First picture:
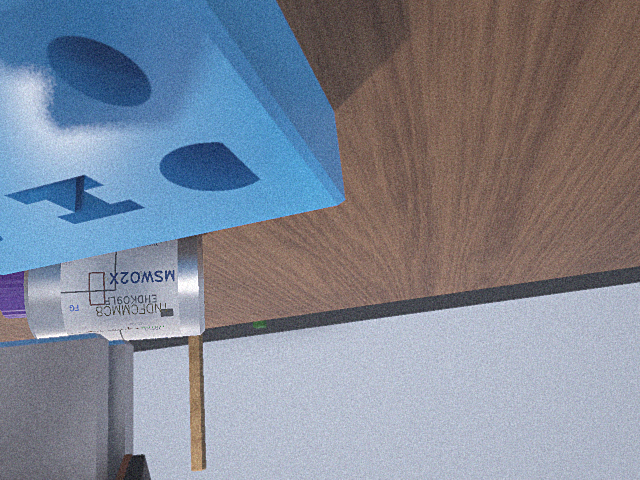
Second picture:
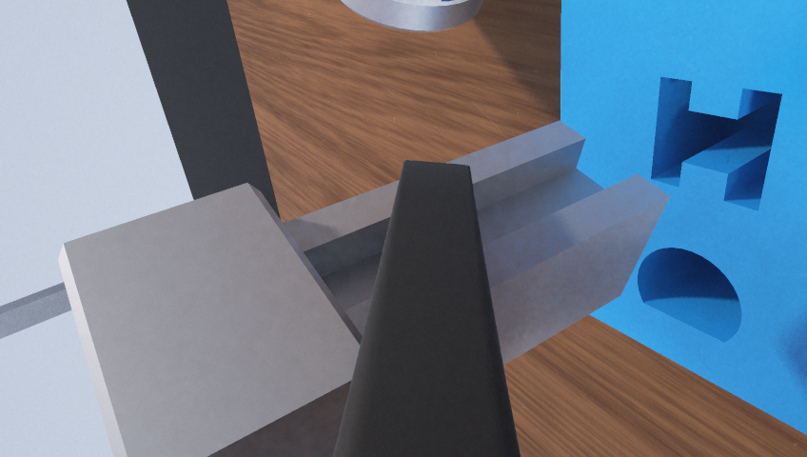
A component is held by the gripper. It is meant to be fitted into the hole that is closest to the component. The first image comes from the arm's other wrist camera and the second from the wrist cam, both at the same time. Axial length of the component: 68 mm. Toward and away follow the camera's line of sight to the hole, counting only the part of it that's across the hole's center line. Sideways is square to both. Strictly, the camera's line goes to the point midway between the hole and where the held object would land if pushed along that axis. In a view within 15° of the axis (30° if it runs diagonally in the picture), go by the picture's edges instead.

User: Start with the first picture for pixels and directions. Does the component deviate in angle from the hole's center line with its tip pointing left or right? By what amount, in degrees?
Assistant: Left, 1°
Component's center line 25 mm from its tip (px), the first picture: (64, 470)
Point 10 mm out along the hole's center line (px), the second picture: (675, 159)
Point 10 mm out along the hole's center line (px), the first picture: (77, 243)
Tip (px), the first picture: (68, 341)
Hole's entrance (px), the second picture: (708, 142)
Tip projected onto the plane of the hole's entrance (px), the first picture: (75, 200)
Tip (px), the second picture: (595, 206)

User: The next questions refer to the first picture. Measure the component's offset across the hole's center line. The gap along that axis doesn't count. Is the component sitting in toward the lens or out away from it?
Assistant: in

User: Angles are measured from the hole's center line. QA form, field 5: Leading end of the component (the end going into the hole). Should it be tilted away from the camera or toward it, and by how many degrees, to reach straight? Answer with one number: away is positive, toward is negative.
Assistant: 2°

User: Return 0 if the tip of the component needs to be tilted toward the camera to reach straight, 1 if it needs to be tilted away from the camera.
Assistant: 1
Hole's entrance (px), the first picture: (79, 202)

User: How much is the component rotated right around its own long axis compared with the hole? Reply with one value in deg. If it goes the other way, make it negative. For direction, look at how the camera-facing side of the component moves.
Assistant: 18

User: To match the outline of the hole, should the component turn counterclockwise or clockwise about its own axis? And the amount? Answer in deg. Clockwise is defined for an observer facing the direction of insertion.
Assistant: Counterclockwise, 18°
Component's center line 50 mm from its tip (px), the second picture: (295, 350)
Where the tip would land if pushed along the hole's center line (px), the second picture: (713, 143)
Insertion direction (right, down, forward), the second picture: [0.81, -0.37, 0.45]

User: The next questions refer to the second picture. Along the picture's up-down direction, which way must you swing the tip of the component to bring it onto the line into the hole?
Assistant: Upward
